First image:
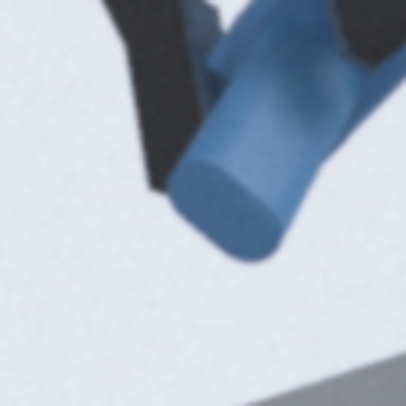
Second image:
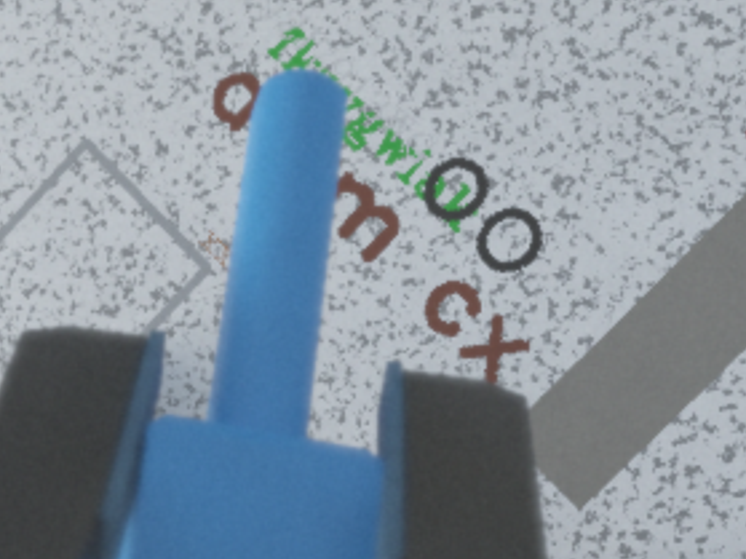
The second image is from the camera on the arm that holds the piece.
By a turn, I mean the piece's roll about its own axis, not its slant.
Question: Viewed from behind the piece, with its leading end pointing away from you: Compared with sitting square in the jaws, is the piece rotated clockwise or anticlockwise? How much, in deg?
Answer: 8 degrees clockwise
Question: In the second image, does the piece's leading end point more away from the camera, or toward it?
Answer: away
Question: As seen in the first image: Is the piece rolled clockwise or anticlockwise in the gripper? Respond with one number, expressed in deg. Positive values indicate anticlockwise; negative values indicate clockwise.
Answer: 8
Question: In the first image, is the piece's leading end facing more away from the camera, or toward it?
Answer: toward
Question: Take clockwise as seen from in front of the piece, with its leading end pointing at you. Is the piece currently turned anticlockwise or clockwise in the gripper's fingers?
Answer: anticlockwise
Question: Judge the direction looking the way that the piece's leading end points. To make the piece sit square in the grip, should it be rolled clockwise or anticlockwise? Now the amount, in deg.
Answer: 8 degrees anticlockwise
